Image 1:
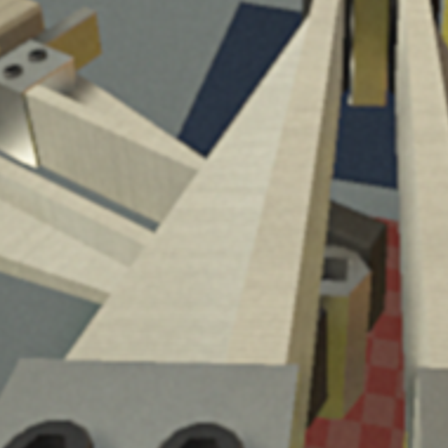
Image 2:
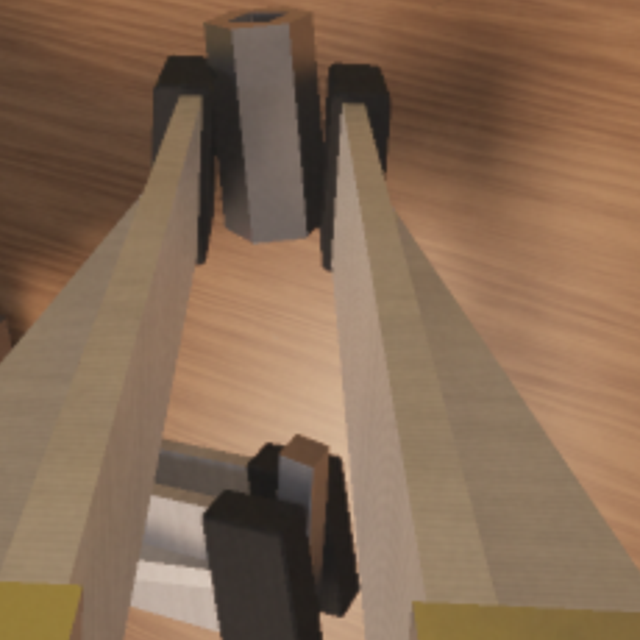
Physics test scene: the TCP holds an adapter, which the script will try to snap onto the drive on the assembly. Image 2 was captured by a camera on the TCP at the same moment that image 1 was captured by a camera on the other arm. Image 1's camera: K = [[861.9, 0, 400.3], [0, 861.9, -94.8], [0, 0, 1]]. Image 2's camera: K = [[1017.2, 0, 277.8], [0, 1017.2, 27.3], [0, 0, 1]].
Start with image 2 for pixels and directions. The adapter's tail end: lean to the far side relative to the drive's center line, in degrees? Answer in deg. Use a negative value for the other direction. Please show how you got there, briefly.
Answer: If it were straight, the adapter would be seen about 65° from end-on
It's seen about 68° from end-on
Its tail end leans 68 - 65 = 3° to the far side, so its leading end points to the near side
Answer: +3

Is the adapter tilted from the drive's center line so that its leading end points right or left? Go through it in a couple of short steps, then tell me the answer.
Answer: Leading end at [277, 224]
30 mm back along its center line: [259, 28]
If it were straight, that would be at [285, 30]
The difference has a component of 27.2 px left
At about 6.99 px/mm, that's 27.2 / 6.99 = 3.9 mm
Its tail end leans asin(3.9 / 30) = 7° that way, so its leading end points right
Answer: right

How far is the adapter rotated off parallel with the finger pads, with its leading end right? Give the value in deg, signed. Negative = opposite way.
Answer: +8

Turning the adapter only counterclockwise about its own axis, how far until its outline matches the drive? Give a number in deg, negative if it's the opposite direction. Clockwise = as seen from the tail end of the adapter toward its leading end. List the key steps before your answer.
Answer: Across its leading end, its midline runs from [237, 219] to [318, 228]
Matched to the drive, that would run from [238, 219] to [317, 229]
So it's rolled about 2° counterclockwise
Answer: -2

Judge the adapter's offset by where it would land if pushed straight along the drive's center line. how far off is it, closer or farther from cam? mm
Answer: closer, 3.7 mm

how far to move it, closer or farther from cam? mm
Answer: farther, 3.7 mm
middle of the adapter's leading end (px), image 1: [332, 269]
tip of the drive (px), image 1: [368, 93]
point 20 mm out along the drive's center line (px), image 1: [365, 175]
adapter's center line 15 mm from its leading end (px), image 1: [329, 327]
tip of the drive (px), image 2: [304, 450]
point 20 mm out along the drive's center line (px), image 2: [310, 340]
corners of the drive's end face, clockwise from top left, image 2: [296, 433], [330, 446], [313, 468], [278, 454]
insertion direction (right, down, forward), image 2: [-0.04, 0.97, 0.25]
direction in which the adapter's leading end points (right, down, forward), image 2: [0.09, 0.98, 0.20]
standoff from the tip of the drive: 41.4 mm
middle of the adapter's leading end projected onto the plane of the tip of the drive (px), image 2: [266, 462]
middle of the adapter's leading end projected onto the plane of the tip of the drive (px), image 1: [334, 106]

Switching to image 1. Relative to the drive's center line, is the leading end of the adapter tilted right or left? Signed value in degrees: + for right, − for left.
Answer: +1

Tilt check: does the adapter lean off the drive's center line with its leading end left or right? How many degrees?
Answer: right, 1°
